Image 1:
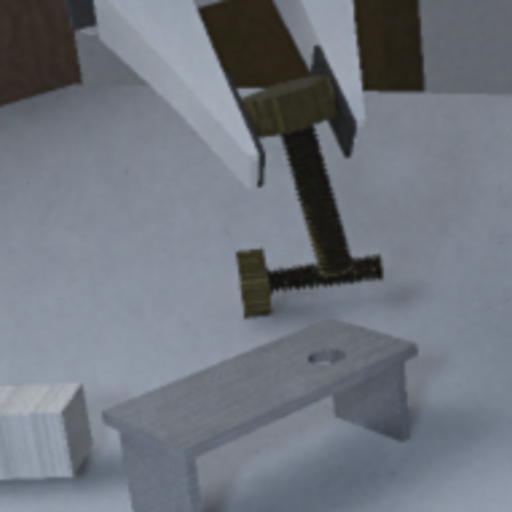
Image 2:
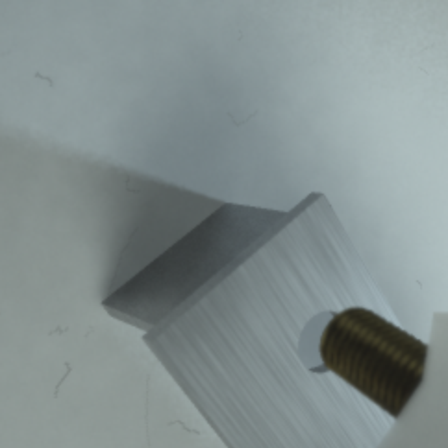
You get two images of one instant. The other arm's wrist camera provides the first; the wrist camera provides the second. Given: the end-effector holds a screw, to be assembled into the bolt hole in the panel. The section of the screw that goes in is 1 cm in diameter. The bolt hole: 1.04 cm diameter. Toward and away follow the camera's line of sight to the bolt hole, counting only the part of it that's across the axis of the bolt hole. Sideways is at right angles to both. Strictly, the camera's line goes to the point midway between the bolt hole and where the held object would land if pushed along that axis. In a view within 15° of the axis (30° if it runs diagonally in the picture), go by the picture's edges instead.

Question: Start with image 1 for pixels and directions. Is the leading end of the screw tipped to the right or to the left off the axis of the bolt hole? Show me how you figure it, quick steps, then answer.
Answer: Leading end at (337,270)
50 mm back along its center line: (286,90)
If it were straight, that would be at (318,86)
The difference has a component of 33.0 px to the left
At about 3.89 px/mm, that's 33.0 / 3.89 = 8.5 mm
Its rear end leans asin(8.5 / 50) = 10° that way, so its leading end points to the right
Answer: Right

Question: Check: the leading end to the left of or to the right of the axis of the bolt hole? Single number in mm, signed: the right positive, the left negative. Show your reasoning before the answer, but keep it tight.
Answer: Leading end at (337,270), bolt hole at (326,356)
Gap along the axis ≈ 20.3 mm
Pushed straight in, it lands at (344,340)
Its miss has a component of 18.8 px to the right
Scale that way ≈ 3.7 px/mm
Offset = 18.8 / 3.7 = 5.1 mm
Answer: +5.1

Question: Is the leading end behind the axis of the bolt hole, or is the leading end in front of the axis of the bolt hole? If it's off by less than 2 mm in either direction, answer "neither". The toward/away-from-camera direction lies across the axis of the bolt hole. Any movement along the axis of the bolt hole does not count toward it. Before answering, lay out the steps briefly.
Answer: Image 1: leading end at (337,270), bolt hole at (326,356)
Image 2: leading end at (348,338), bolt hole at (324,341)
Let g be the gap along the axis, d the offset away from image 1's camera, and s the offset to the right in image 1
s ≈ 5.1 mm
In image 1 it looks 22.8 mm out along the axis: 0.93 g + 0.38 d = 22.8
In image 2 it looks 3.0 mm out along the axis: 0.61 g - 0.75 d - 0.25 s = 3.0
Solving: g = 20.1 mm, d = 10.7 mm
Answer: Behind

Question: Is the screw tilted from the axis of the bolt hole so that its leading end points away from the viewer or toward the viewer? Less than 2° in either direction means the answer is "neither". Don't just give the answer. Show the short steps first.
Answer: If it were straight, the screw would be seen about 72° from end-on
It's seen about 75° from end-on
Its rear end leans 75 - 72 = 3° away from the viewer, so its leading end points toward the viewer
Answer: Toward

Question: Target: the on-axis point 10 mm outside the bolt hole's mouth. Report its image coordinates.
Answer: (323,321)

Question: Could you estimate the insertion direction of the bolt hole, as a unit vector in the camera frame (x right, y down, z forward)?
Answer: [0.09, 0.94, 0.34]

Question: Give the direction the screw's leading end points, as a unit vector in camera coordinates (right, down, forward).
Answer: [0.26, 0.92, 0.29]

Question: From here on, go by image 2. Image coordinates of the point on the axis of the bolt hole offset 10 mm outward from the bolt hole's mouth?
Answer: (361,354)

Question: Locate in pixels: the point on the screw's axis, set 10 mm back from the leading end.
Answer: (389,366)

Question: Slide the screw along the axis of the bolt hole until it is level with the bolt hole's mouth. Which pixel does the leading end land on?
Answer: (271,313)
